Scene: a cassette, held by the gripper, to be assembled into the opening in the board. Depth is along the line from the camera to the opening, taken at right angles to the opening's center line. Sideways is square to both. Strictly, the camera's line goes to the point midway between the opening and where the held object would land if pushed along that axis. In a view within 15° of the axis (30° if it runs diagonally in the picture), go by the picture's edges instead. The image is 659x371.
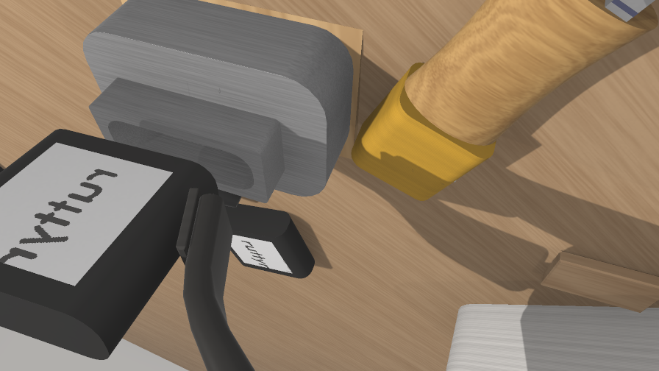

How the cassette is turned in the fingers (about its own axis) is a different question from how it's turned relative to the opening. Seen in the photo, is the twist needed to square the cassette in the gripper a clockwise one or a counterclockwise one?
It's a counterclockwise twist.
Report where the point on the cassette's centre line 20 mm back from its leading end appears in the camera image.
[78, 225]
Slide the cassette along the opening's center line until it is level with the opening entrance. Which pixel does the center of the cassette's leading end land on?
[169, 124]
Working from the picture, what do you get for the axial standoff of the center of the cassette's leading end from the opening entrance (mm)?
16.2
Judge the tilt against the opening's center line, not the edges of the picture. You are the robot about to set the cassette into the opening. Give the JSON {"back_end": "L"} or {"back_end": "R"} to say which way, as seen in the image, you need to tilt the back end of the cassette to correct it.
{"back_end": "R"}
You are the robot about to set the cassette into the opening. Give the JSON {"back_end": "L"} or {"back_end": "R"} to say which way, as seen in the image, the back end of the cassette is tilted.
{"back_end": "L"}
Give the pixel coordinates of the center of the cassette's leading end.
[133, 168]
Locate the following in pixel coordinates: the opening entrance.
[179, 155]
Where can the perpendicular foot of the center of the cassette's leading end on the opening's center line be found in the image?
[148, 198]
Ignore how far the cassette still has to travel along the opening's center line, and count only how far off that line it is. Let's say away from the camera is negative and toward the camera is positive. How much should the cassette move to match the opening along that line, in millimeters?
-9.8 mm
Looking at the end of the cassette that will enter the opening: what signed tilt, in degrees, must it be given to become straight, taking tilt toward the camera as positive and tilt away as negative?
9°
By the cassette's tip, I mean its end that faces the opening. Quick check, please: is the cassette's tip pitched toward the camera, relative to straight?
No
